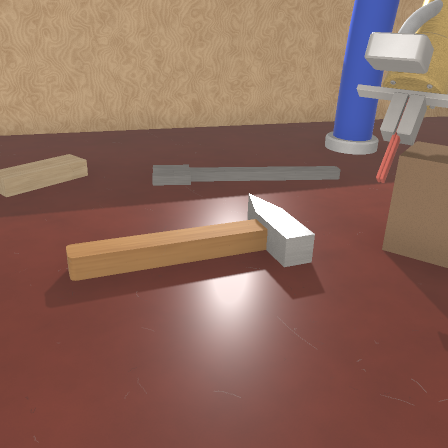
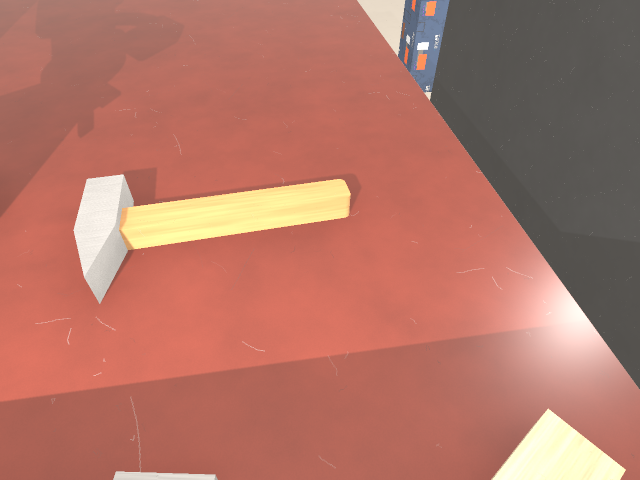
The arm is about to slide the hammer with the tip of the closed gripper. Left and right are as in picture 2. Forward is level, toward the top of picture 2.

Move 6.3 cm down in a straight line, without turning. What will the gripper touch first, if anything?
The box
